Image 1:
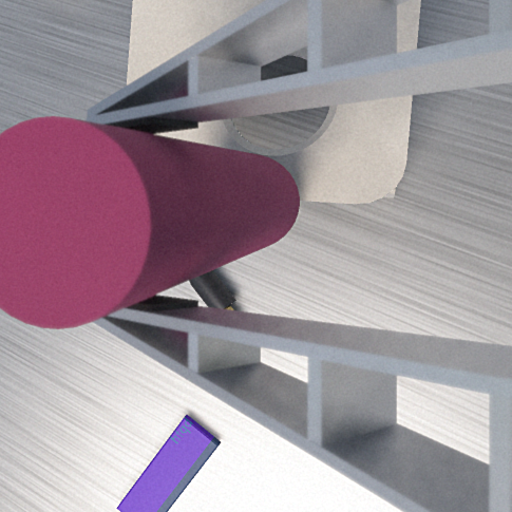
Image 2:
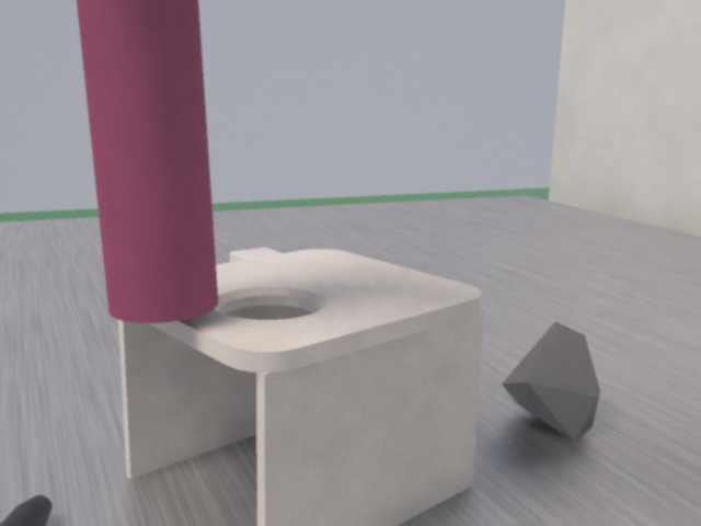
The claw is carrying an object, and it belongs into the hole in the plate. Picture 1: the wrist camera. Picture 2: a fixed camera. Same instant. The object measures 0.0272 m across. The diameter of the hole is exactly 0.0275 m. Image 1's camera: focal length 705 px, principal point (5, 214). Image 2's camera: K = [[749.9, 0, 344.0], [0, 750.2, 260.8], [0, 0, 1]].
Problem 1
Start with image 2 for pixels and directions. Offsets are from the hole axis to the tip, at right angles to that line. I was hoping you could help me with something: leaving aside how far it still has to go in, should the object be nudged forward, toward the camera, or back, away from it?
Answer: back

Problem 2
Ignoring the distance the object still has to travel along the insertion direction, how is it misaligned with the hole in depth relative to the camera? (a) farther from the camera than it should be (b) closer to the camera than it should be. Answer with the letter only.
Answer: b

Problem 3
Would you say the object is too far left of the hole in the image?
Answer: Yes

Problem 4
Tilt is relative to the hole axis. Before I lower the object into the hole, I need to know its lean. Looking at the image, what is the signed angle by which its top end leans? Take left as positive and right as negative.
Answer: 3°
